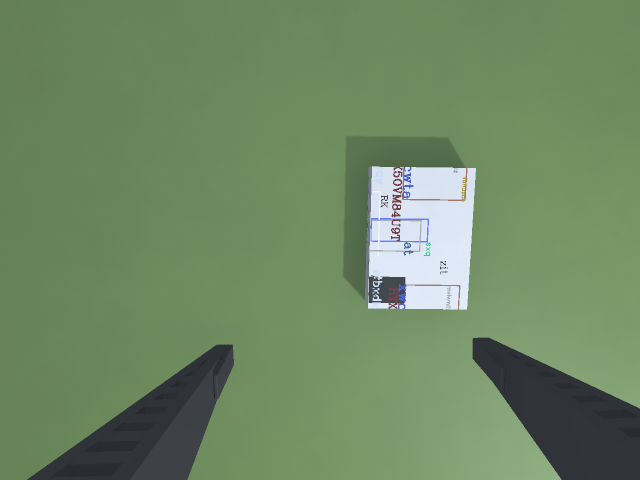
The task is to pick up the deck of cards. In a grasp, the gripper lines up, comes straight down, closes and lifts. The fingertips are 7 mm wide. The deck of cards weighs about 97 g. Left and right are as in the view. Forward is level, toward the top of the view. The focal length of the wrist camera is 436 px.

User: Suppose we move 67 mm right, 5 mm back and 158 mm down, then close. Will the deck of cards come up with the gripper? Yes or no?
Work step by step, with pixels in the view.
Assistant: Open fingertips: (375, 268) and (488, 265)
Their height above the table: 11 mm
Way in: a finger hits the deck of cards at (375, 276).
Answer: No

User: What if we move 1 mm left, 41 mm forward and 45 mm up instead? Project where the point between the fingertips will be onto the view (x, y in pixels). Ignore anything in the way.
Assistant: (369, 248)

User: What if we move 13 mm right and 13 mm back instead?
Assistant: (392, 387)

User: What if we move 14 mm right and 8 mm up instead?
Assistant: (401, 360)

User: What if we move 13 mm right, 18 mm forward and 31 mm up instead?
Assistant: (416, 329)
